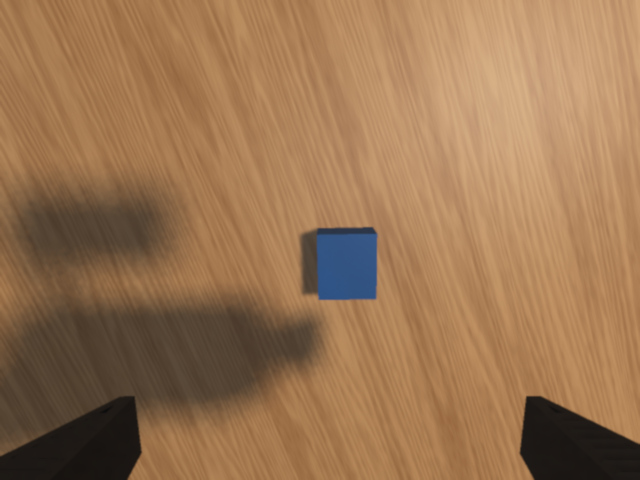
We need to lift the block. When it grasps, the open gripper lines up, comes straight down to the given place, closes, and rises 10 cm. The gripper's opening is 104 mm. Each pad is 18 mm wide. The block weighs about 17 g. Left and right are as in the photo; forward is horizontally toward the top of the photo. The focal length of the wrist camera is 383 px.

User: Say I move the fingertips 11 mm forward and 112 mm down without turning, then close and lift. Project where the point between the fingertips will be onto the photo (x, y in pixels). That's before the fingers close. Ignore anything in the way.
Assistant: (327, 268)

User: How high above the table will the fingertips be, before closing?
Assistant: 3 mm

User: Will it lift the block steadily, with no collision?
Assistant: Yes

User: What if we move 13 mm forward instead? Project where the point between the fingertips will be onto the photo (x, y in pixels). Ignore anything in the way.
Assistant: (329, 381)

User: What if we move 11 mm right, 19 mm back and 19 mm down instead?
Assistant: (363, 438)

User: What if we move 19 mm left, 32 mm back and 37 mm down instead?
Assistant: (278, 431)

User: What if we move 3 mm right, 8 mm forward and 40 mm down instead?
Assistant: (336, 333)

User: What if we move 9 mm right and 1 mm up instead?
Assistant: (361, 426)

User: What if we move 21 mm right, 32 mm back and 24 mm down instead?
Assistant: (387, 459)
